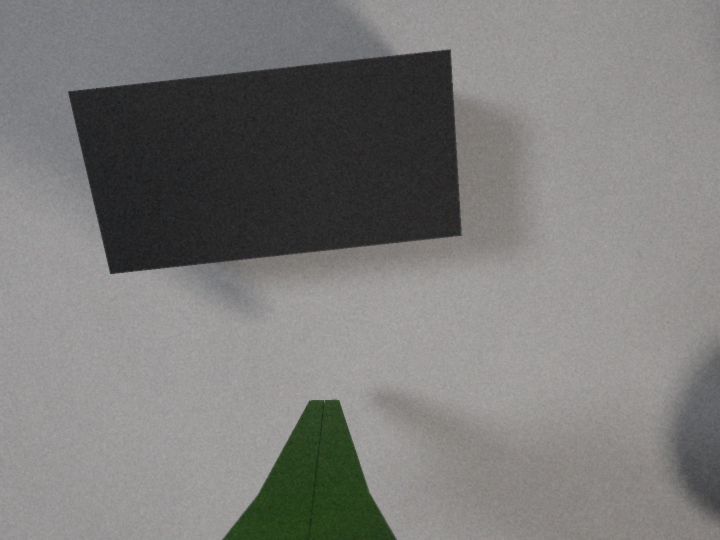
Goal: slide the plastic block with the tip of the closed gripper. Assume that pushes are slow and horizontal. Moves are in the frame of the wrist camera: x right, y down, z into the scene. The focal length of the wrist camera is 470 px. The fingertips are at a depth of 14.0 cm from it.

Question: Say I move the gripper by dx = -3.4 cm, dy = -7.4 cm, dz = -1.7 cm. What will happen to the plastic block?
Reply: It slides, and turns clockwise by about 35° (seen from above).

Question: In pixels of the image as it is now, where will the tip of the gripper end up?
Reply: [190, 143]

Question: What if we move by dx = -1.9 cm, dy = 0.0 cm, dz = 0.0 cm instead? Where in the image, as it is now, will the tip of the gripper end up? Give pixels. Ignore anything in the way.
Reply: [260, 405]

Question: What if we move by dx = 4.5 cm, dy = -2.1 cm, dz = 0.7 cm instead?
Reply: [471, 334]

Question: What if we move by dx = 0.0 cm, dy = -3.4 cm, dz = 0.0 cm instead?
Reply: [324, 292]
